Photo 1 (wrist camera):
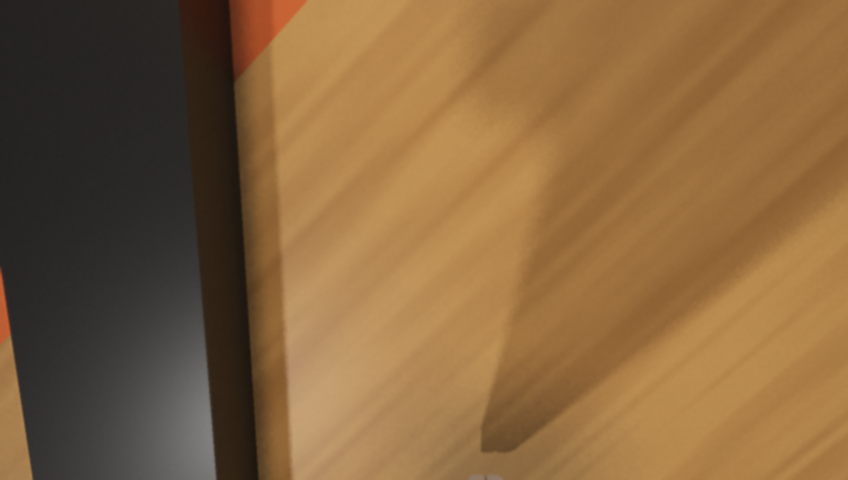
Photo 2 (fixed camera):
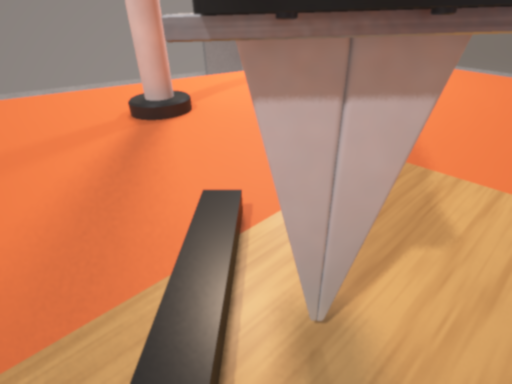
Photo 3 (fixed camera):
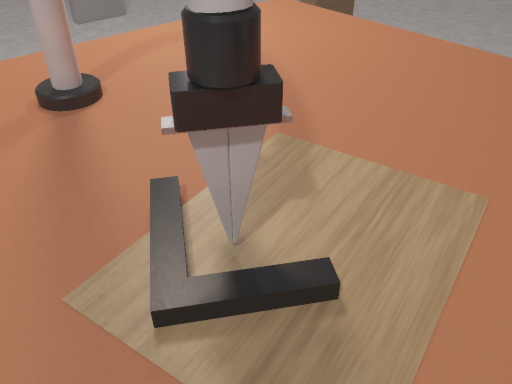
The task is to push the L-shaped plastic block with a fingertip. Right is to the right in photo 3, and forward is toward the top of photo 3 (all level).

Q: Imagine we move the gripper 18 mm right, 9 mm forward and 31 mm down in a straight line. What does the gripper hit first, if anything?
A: The table
